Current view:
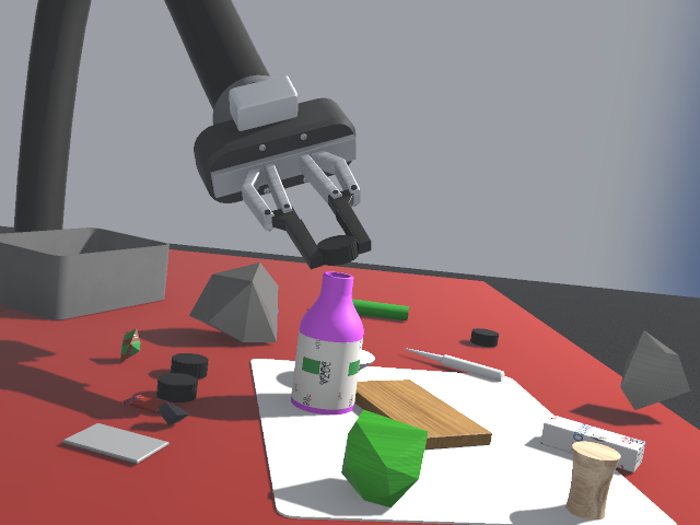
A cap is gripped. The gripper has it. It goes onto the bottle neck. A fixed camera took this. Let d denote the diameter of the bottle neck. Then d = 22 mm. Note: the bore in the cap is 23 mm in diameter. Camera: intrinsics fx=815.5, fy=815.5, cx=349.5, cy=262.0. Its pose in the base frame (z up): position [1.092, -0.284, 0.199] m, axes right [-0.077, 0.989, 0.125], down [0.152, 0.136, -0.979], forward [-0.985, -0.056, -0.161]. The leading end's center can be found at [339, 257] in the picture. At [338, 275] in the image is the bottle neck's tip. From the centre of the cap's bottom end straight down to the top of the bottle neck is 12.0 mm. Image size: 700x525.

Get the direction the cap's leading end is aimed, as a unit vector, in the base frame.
[-0.23, 0.28, -0.93]
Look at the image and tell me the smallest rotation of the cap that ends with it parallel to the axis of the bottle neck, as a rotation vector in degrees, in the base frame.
[-16, -14, 0]
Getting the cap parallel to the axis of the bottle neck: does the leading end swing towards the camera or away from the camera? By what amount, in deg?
Towards, 13°
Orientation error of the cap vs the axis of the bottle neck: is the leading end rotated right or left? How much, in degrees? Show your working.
Leading end at [339, 257]
10 mm back along its center line: [336, 244]
If it were straight, that would be at [341, 244]
The difference has a component of 4.2 px left
At about 1.41 px/mm, that's 4.2 / 1.41 = 3.0 mm
Its upper end leans asin(3.0 / 10) = 17° that way, so its leading end points right
Final answer: Right, 17°
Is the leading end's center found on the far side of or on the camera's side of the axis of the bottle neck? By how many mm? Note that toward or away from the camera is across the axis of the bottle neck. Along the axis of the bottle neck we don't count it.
Unclear from this view: probably between 10.0 mm to the camera's side and 9.0 mm to the far side. I'd look again from closer, or from another side.
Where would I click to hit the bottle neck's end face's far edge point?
[338, 272]
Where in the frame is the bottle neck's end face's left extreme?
[323, 273]
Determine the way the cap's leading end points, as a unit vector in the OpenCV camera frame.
[0.18, 0.91, 0.36]
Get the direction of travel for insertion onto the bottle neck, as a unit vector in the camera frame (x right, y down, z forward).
[-0.13, 0.98, 0.16]
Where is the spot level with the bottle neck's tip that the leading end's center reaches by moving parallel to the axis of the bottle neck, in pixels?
[337, 274]
